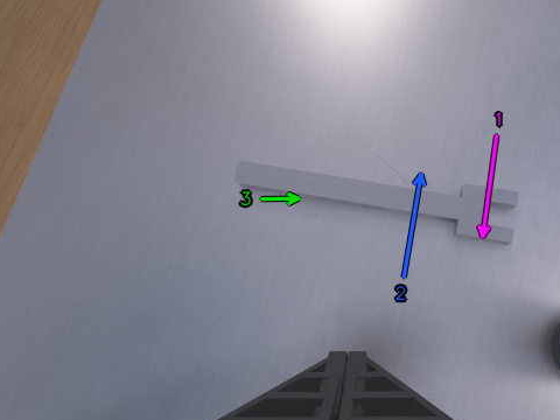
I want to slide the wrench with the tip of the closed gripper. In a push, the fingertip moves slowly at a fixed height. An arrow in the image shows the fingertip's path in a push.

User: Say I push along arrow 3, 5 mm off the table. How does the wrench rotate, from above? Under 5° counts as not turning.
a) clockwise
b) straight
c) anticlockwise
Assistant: b
